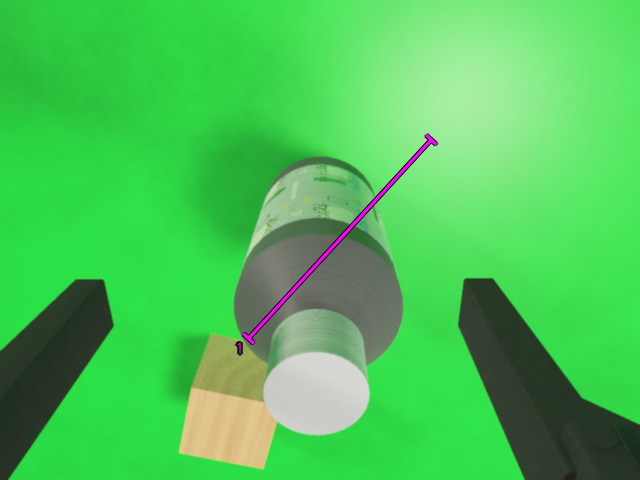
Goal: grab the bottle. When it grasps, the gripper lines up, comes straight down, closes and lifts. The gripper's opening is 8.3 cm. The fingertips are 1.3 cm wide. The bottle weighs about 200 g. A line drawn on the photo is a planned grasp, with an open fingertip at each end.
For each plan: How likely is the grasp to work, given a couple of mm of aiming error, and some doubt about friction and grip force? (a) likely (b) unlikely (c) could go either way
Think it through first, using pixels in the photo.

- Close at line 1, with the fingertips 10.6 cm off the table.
Open fingertips: (248, 338) and (431, 139)
Way in: a finger hits the bottle at (263, 349).
Answer: b
